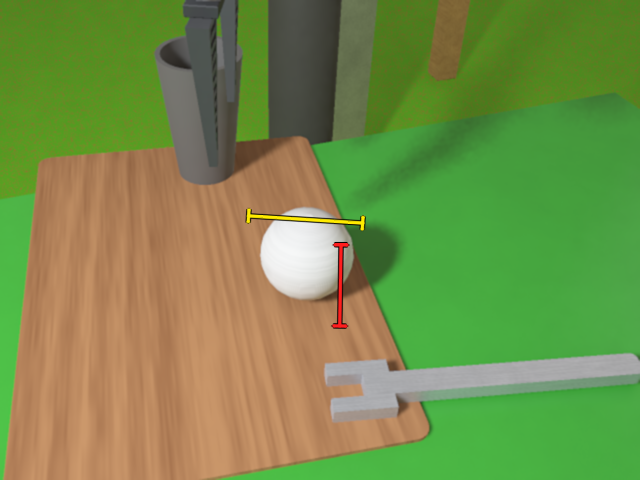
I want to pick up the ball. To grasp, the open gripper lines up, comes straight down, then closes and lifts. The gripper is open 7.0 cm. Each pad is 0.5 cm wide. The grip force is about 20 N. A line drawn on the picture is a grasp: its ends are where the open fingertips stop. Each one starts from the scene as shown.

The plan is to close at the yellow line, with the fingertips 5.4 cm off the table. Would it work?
No.

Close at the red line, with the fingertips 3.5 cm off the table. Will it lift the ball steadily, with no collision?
No.
